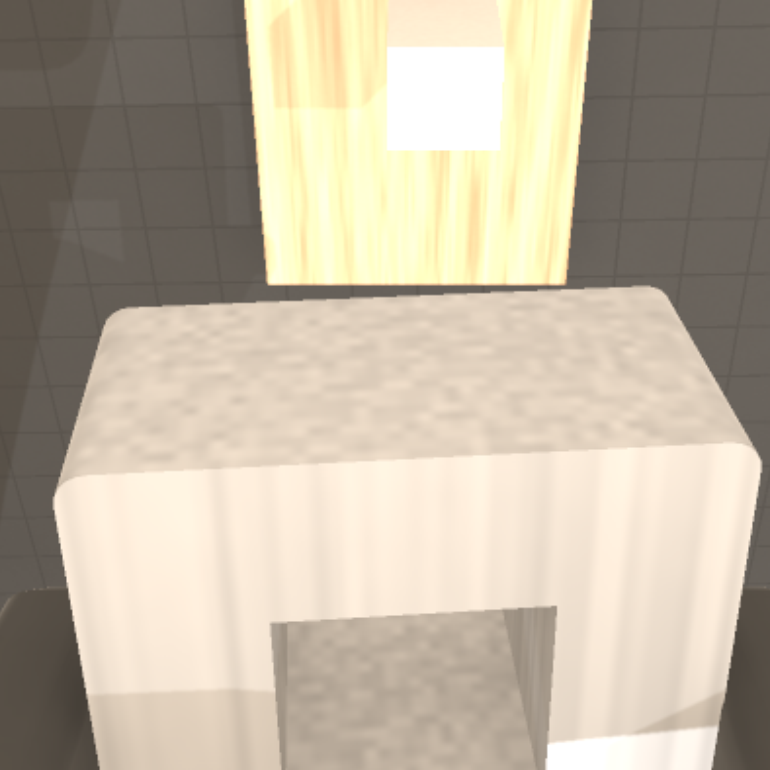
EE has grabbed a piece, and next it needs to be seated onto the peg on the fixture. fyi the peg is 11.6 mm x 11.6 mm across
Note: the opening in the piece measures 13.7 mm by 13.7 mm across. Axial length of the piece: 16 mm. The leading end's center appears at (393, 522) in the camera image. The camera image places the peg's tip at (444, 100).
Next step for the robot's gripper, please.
Swing the piece's rear end 4.7° to the left and 7.7° further from the camera, pivoting on its leading end. Move the piece 0.0046 m to the right. Then slide it straight on.
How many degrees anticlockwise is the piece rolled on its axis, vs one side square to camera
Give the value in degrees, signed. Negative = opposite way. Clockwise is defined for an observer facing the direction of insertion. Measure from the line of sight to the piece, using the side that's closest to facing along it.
-4.4
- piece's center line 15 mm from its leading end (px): (414, 709)
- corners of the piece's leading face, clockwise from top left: (100, 306), (671, 282), (626, 693), (159, 723)
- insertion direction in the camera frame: [0.00, -0.58, 0.81]
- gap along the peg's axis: 0.0584 m
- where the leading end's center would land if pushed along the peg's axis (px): (398, 95)
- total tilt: 9.1°
